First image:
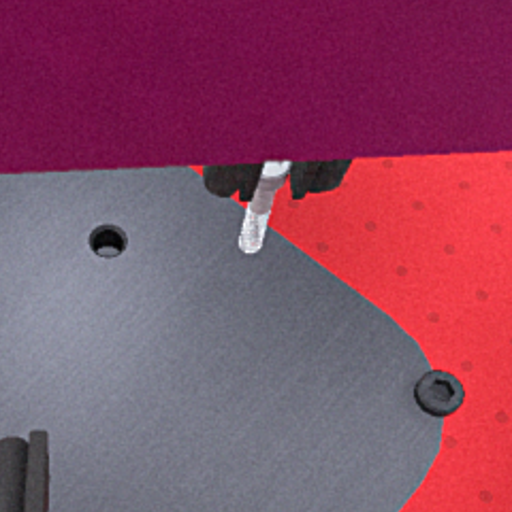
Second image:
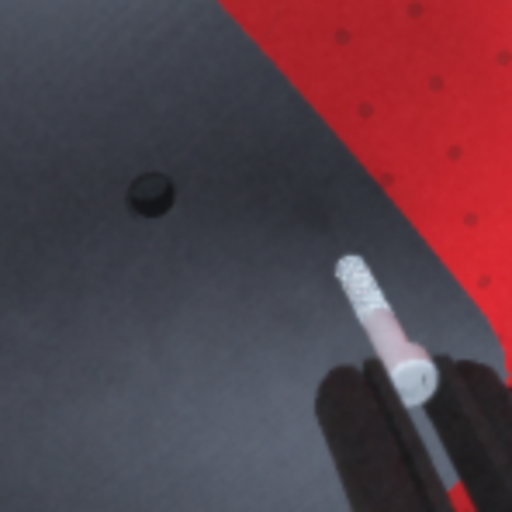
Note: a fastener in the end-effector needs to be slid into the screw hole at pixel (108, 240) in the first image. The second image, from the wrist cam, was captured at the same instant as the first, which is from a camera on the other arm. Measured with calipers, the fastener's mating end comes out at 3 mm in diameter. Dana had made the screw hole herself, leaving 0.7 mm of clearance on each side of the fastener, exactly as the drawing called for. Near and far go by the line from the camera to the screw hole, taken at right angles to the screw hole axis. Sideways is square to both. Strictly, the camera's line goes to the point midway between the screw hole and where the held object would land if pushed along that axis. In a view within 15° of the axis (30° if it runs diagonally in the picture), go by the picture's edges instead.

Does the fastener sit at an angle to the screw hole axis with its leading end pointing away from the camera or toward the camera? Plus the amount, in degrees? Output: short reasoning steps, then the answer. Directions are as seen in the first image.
Leading end at (249, 244)
10 mm back along its center line: (259, 207)
If it were straight, that would be at (261, 204)
The difference has a component of 3.4 px toward the camera
At about 6.66 px/mm, that's 3.4 / 6.66 = 0.5 mm
Its rear end leans asin(0.5 / 10) = 3° that way, so its leading end points away from the camera
Answer: away, 3°
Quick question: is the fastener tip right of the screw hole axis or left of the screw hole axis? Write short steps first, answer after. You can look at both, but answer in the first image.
Leading end at (249, 244), screw hole at (108, 240)
Gap along the axis ≈ 6.0 mm
Pushed straight in, it lands at (243, 265)
Its miss has a component of 137.5 px right
Scale that way ≈ 7.01 px/mm
Offset = 137.5 / 7.01 = 19.6 mm
Answer: right
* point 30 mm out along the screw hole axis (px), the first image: (112, 108)
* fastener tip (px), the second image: (350, 268)
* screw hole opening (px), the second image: (153, 199)
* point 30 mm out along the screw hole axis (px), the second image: (206, 347)
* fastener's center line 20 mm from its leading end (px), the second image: (409, 380)
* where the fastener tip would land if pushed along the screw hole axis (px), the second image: (333, 244)
